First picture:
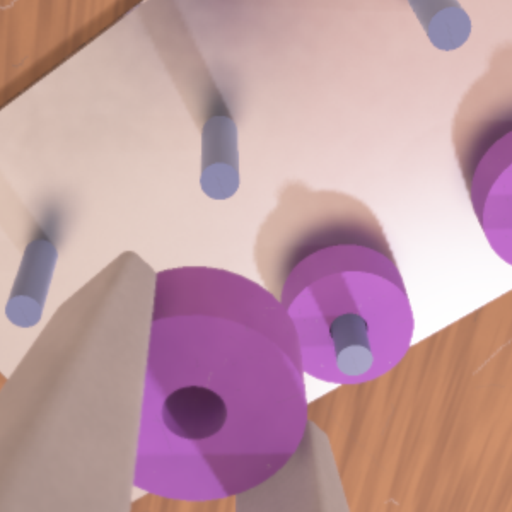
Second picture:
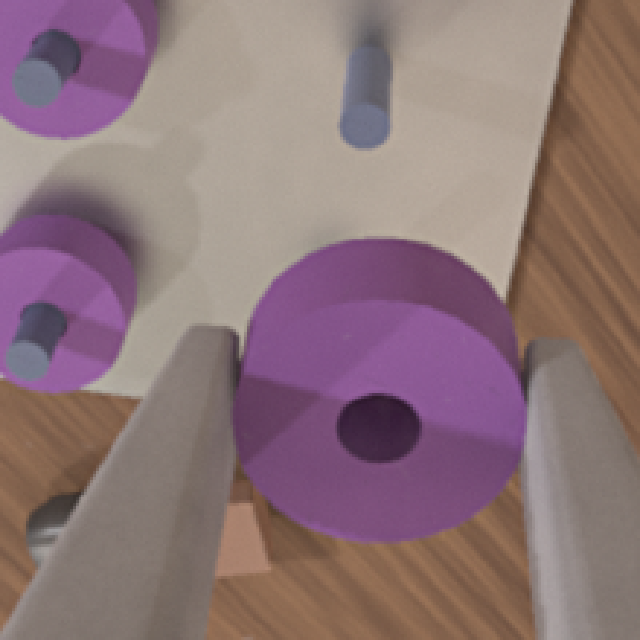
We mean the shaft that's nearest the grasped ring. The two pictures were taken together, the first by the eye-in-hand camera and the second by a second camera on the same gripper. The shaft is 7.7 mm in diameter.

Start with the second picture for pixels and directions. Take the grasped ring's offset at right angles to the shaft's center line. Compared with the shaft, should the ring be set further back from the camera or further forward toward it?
Further back
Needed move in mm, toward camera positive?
-1.3 mm
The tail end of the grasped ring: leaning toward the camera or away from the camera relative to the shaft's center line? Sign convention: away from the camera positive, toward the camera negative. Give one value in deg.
0
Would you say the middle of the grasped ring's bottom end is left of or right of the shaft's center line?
right
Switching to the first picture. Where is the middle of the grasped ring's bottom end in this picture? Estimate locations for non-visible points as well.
(196, 358)
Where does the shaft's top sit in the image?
(219, 181)
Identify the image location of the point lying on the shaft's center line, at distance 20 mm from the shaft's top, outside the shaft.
(219, 225)
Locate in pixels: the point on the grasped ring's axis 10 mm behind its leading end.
(194, 398)
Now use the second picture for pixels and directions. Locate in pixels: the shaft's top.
(364, 126)
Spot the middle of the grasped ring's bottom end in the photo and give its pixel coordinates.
(381, 357)
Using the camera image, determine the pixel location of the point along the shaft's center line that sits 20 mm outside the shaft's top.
(360, 182)
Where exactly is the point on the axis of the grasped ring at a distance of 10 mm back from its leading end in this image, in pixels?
(379, 409)
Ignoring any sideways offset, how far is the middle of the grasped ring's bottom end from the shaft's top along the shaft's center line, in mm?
67.3 mm
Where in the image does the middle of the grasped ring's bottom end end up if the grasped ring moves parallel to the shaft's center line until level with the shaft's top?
(388, 119)
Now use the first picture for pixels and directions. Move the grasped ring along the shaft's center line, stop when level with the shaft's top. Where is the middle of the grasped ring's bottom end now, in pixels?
(202, 173)
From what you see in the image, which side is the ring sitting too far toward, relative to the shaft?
The left
